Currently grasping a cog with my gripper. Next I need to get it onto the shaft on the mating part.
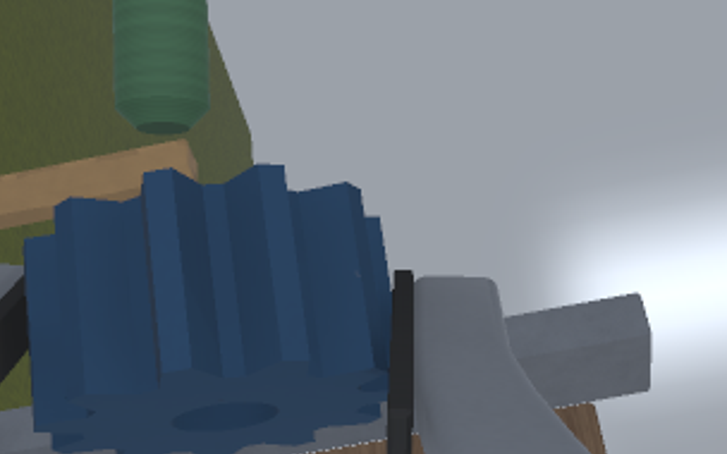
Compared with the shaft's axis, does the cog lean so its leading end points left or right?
left
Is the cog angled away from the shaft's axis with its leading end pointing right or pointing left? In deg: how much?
4° left
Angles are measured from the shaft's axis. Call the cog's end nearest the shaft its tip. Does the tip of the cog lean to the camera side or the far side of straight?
It leans to the far side, by 14°.
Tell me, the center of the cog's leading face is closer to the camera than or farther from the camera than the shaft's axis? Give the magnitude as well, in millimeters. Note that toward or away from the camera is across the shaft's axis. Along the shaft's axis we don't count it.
2.2 mm farther
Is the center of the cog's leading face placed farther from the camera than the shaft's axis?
yes
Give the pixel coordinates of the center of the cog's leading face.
(206, 242)
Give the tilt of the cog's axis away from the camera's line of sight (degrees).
67
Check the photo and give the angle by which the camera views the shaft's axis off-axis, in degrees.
76
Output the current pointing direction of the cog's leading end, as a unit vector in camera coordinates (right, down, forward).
[-0.15, -0.94, 0.30]
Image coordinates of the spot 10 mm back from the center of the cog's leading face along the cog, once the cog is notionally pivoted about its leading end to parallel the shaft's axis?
(209, 353)
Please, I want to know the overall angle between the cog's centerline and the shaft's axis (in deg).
15
